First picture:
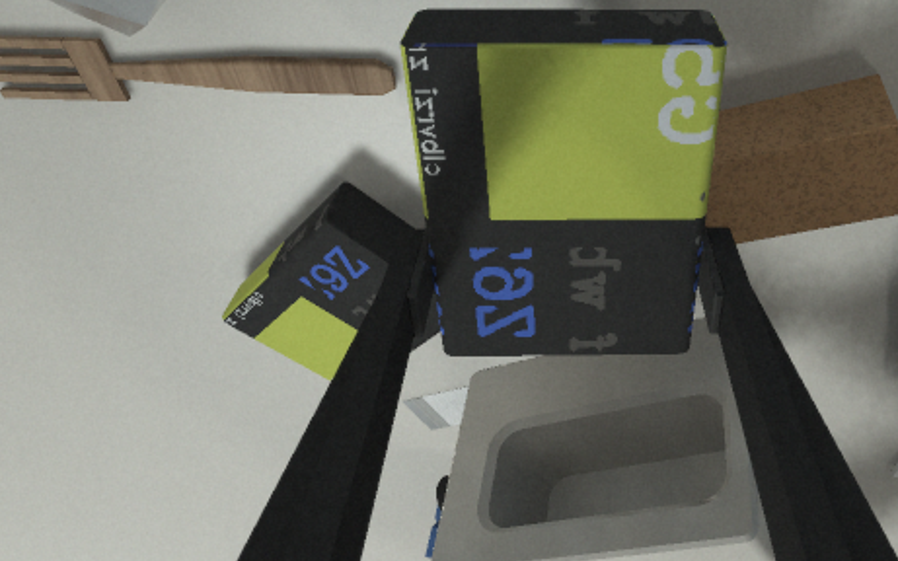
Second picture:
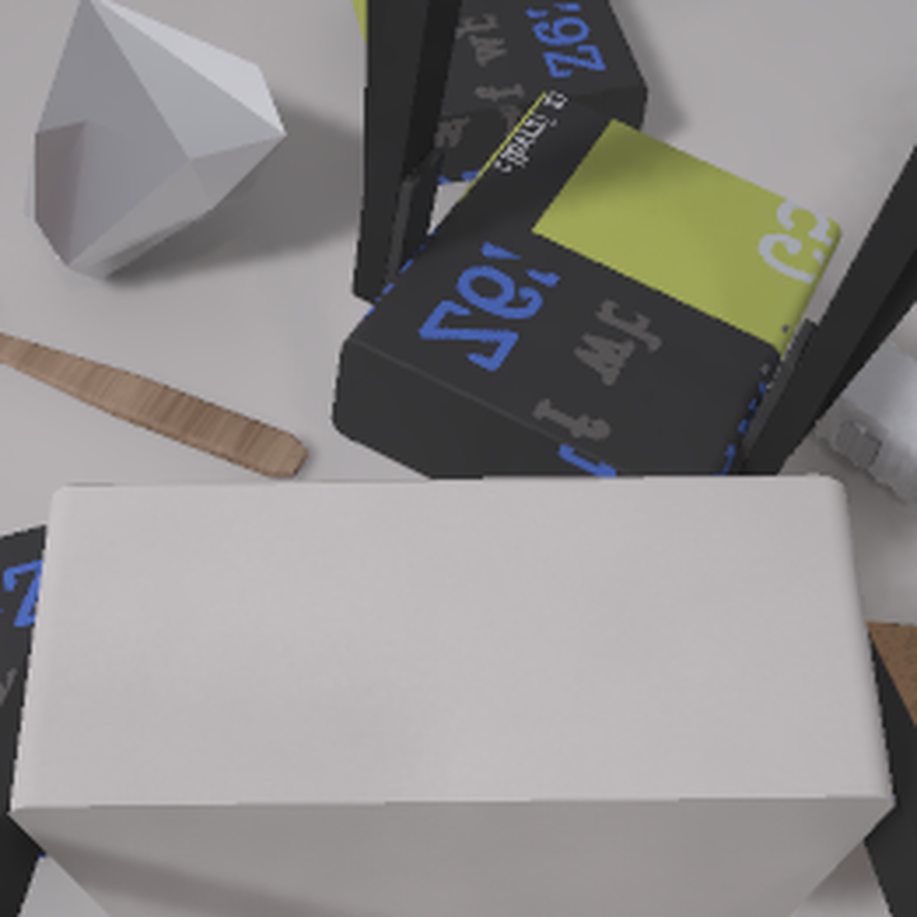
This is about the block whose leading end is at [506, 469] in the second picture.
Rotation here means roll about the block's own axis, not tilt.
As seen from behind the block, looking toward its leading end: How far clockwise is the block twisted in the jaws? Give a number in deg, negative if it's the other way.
0

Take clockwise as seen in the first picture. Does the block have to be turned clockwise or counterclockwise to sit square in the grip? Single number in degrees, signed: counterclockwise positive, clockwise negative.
0
